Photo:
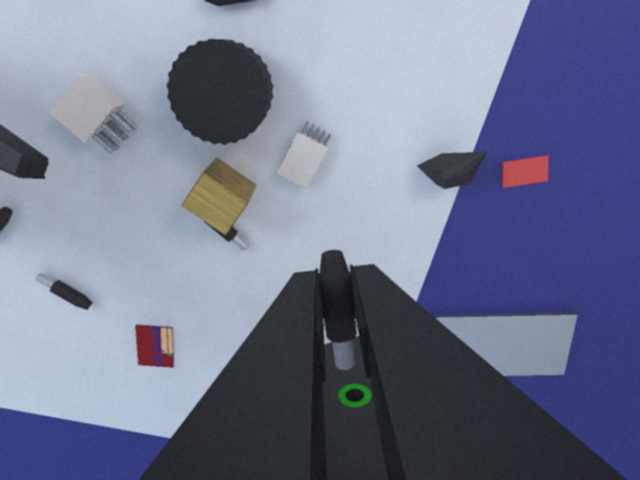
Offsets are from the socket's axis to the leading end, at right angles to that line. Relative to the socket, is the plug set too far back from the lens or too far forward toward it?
Too far back from the lens, 1.6 mm.
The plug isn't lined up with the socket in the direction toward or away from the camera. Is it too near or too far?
Too far
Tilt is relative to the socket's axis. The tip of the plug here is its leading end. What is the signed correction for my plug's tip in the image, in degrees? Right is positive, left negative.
-3°
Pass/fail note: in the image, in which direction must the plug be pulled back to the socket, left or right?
Right
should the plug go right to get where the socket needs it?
yes
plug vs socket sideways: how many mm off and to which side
2.4 mm, left
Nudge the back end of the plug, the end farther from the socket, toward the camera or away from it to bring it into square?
Toward the camera
